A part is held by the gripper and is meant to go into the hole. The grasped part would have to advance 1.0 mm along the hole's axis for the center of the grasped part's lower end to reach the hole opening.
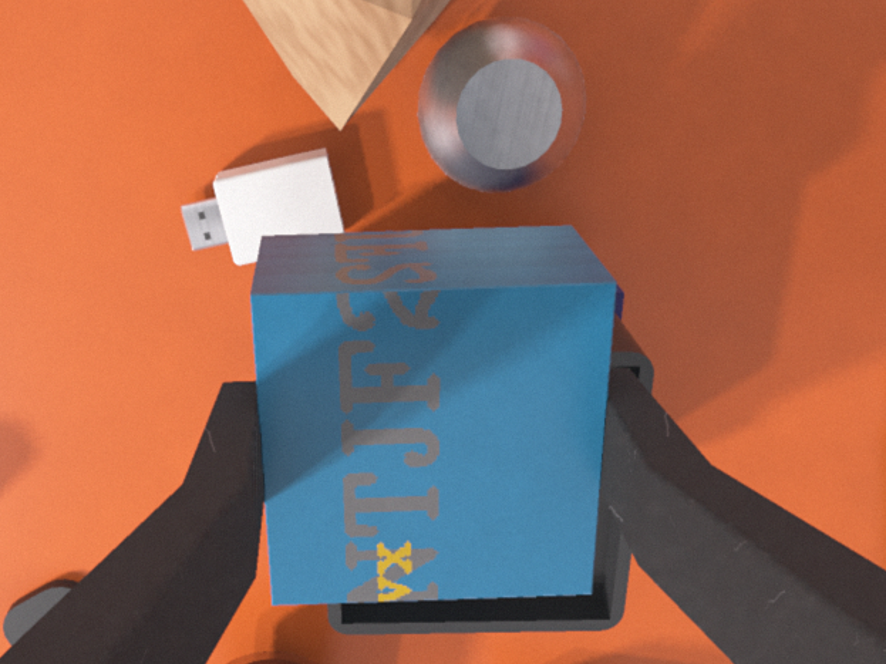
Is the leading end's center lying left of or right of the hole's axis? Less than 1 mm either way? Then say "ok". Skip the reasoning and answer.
Left
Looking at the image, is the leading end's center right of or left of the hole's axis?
Left
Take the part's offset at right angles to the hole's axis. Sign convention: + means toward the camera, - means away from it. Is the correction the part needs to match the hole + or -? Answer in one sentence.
The correction is -.
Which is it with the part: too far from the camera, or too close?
Too close to the camera, 23 mm.
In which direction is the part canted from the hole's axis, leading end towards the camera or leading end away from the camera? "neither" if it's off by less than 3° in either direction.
neither
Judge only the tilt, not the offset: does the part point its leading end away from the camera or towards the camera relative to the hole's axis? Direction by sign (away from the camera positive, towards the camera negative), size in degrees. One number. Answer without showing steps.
0
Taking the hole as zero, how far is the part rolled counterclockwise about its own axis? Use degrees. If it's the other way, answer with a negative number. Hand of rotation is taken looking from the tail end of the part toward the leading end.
1
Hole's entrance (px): (482, 502)
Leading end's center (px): (416, 375)
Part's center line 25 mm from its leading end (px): (431, 447)
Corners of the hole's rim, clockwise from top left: (338, 369), (640, 366), (610, 619), (341, 624)
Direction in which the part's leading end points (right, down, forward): [-0.03, -0.46, 0.89]
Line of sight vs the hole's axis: 28°
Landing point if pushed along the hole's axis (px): (416, 373)
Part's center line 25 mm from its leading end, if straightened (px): (431, 447)
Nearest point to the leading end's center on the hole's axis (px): (483, 505)
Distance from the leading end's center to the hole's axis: 24 mm
